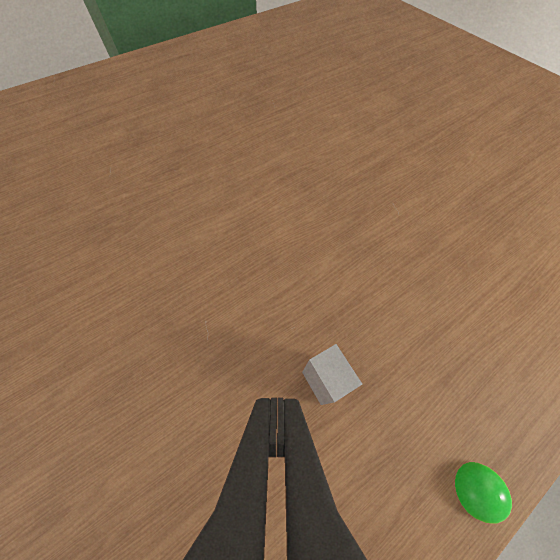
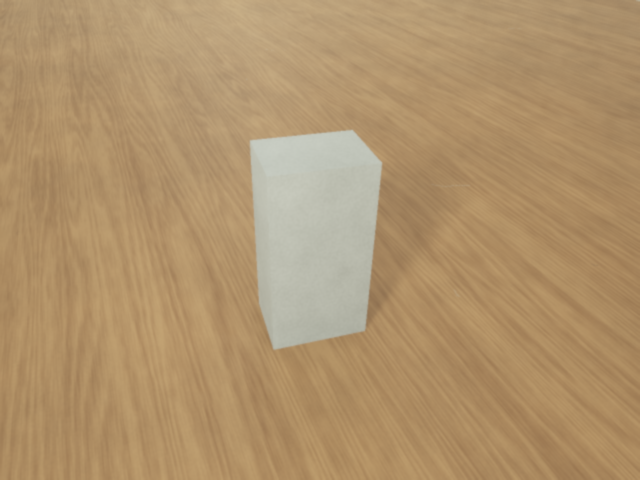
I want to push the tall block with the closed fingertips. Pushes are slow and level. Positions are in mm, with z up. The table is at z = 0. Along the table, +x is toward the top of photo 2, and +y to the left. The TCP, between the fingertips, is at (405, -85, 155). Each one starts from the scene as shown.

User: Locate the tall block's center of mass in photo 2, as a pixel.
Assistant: (311, 243)

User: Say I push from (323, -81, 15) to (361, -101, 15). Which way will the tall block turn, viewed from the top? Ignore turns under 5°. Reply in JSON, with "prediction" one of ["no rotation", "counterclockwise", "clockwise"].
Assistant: {"prediction": "clockwise"}

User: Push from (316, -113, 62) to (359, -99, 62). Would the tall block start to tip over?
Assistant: Yes.

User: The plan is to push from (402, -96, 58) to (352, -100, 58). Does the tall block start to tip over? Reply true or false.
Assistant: true

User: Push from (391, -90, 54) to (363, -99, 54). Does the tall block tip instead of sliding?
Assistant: Yes

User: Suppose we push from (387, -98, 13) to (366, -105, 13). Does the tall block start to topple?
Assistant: No
